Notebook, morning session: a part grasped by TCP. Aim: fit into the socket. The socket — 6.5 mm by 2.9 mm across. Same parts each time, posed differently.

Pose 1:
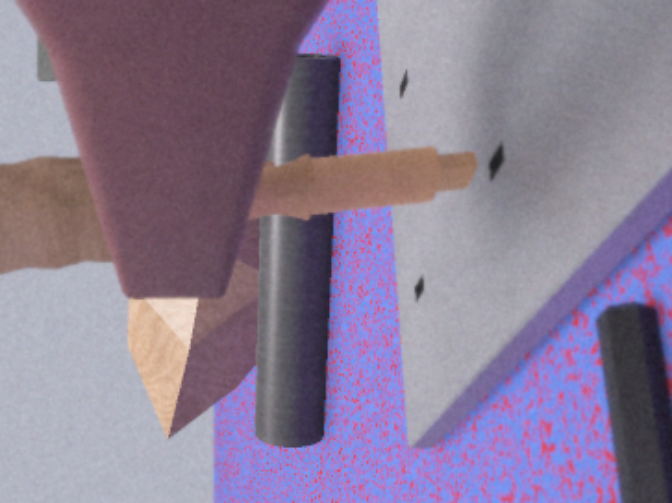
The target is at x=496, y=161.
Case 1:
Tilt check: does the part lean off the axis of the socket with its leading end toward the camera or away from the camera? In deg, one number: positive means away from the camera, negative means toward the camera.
4
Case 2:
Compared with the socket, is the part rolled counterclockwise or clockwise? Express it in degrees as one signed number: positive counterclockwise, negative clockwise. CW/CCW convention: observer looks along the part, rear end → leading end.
6
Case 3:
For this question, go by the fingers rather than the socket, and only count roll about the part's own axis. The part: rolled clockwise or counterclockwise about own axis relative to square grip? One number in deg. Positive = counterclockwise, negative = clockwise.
1
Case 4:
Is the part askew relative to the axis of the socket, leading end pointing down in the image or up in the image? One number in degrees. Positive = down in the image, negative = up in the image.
-6
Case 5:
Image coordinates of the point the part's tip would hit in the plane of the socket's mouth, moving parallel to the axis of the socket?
x=497, y=170

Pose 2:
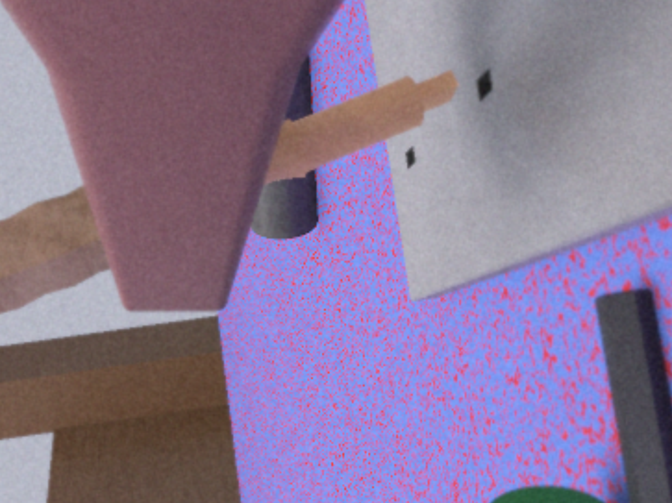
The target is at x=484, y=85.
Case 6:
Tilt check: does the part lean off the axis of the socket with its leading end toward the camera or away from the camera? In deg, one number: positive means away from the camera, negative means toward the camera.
3
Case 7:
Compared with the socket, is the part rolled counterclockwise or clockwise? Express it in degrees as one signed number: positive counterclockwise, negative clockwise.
8
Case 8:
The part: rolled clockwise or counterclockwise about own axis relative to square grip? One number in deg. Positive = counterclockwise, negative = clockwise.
-13
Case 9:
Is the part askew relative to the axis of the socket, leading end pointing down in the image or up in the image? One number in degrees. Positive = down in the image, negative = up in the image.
-14
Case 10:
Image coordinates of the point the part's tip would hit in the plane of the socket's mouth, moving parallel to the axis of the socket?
x=487, y=80

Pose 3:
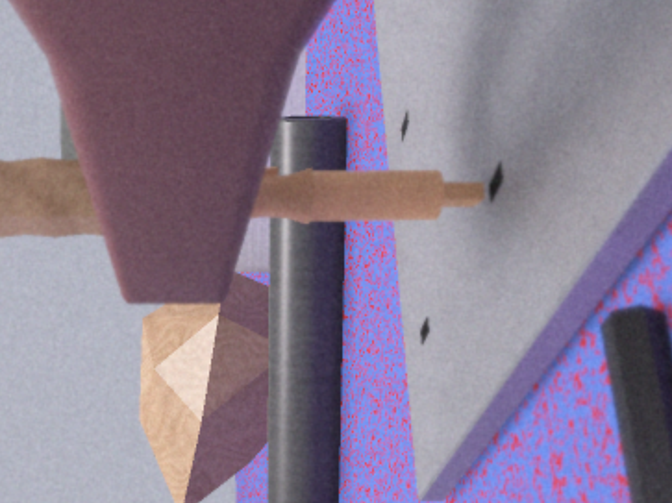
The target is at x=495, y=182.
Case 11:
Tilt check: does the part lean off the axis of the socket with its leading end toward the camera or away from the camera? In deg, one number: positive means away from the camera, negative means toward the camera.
0
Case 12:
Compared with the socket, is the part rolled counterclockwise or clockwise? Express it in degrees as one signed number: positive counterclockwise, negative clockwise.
-19
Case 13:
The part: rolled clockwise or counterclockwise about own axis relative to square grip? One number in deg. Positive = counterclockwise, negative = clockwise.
-19
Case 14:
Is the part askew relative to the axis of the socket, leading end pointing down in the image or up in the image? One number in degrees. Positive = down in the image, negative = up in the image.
0
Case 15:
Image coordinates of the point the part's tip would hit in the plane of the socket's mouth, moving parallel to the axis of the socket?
x=489, y=194

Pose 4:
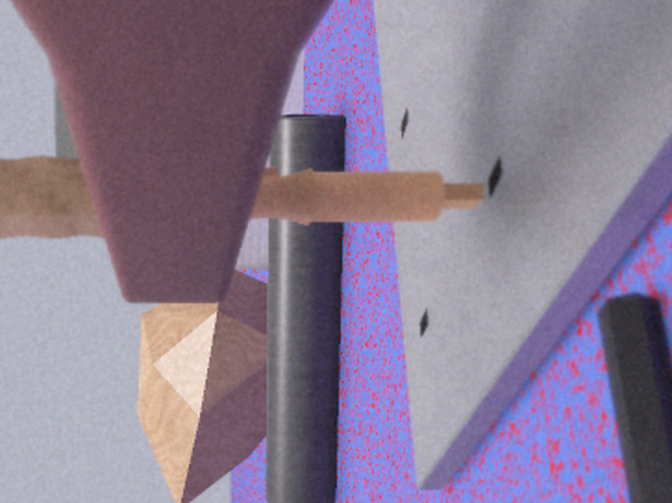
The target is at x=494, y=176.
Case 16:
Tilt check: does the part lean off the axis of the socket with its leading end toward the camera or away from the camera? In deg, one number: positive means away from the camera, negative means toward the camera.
0
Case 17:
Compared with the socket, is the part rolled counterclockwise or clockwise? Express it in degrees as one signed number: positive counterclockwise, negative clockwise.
-17
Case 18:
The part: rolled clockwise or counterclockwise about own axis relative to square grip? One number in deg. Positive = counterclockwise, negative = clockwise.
-17
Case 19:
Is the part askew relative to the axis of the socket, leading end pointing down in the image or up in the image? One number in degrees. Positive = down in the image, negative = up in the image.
0
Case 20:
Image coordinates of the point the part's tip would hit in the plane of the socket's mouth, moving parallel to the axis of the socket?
x=497, y=195

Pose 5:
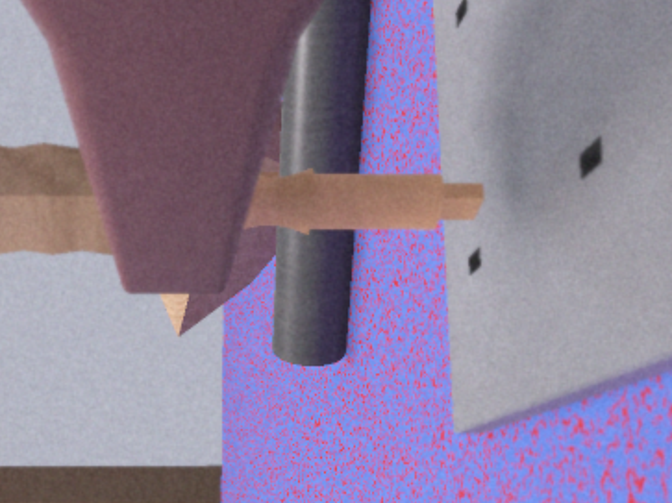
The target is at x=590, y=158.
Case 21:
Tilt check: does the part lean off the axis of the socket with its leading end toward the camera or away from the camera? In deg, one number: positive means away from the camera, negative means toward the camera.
0
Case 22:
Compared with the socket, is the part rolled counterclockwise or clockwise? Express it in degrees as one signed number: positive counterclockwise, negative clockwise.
13
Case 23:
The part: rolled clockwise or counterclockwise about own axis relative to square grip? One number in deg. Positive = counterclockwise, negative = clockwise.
0
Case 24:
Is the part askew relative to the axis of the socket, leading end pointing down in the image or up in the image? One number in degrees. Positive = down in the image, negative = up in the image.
0
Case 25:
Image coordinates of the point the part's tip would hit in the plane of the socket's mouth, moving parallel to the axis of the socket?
x=518, y=202

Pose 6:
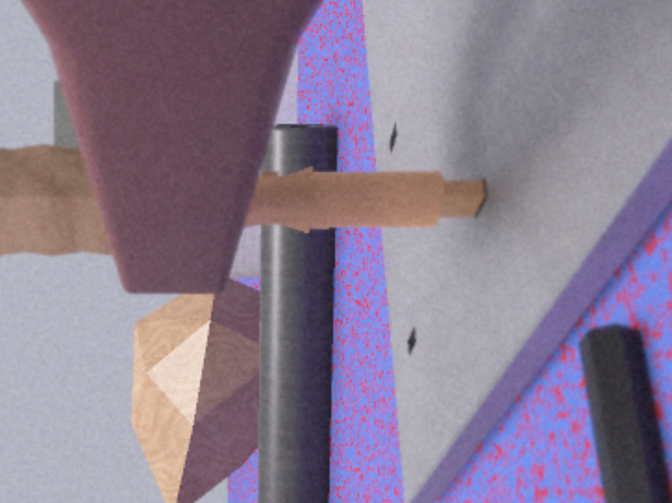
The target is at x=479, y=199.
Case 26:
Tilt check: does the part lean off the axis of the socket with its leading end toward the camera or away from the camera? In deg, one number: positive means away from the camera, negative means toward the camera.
0
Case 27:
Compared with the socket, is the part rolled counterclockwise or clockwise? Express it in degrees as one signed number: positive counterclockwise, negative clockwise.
0
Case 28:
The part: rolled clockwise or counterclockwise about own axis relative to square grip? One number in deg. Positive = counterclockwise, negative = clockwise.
0
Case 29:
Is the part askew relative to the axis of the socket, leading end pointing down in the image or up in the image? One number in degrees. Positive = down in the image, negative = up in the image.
0
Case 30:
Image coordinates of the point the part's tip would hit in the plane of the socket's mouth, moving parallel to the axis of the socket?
x=479, y=199

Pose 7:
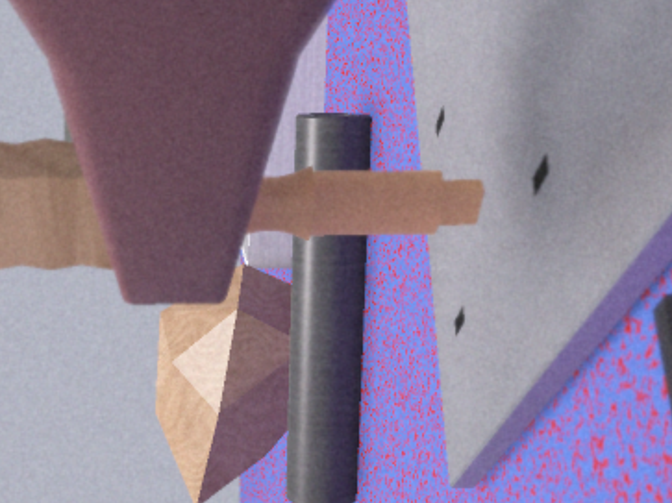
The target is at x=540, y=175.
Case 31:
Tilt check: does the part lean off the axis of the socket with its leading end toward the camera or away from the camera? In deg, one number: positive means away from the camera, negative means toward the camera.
0
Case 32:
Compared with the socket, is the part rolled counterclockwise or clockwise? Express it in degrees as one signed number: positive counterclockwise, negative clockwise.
19
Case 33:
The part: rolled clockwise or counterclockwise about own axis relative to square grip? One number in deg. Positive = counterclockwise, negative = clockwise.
19
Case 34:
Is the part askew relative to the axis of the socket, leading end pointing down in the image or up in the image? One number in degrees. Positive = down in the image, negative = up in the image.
-1
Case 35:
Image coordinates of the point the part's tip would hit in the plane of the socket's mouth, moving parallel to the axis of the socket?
x=545, y=202

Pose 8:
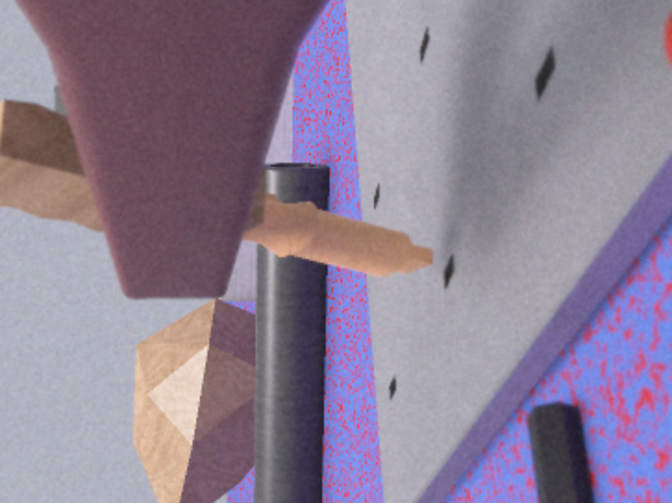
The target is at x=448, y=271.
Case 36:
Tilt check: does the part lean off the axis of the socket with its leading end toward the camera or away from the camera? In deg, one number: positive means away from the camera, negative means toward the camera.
27
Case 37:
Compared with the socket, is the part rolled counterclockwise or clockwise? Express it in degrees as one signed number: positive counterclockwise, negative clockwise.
-9
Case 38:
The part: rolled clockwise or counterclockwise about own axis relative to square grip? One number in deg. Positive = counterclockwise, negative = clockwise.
-9
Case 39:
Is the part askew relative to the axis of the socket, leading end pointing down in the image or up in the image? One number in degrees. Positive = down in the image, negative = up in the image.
12
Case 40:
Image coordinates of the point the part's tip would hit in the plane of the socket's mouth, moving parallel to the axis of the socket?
x=447, y=261
